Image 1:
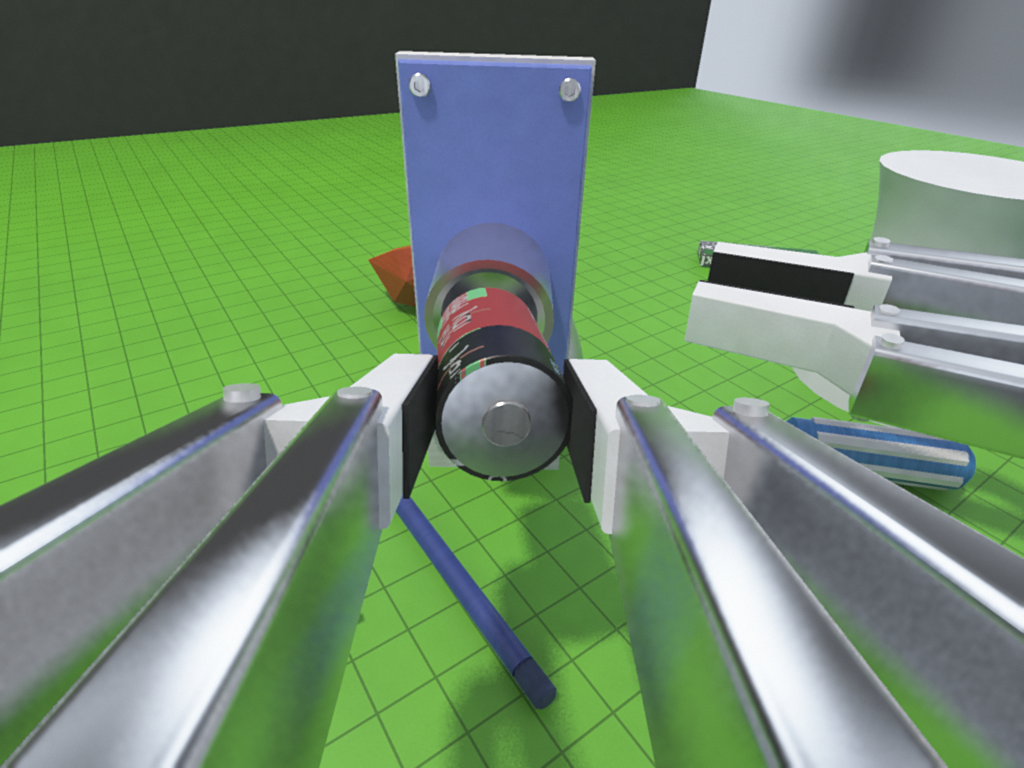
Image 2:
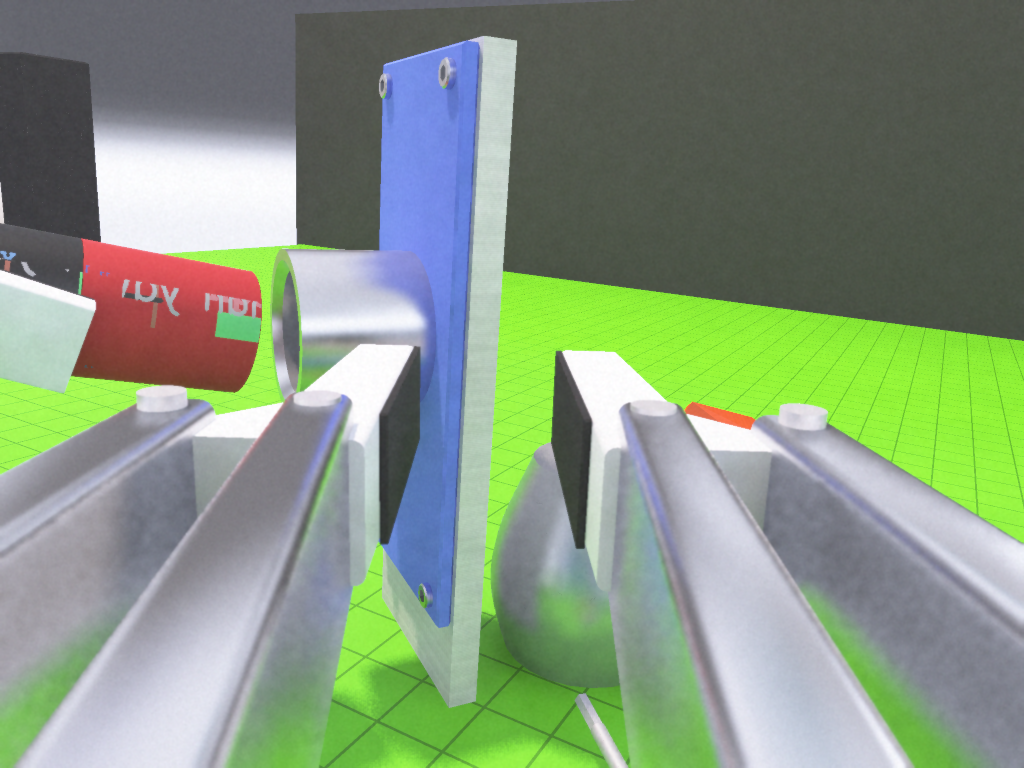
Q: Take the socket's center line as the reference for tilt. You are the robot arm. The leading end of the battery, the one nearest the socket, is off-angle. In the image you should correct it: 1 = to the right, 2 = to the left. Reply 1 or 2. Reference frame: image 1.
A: 1
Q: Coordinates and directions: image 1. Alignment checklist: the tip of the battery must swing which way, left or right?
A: right
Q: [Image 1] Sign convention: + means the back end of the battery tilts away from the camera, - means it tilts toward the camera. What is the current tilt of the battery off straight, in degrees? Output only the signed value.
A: -12
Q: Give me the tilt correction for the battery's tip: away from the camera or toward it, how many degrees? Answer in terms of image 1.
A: Toward the camera, 12°
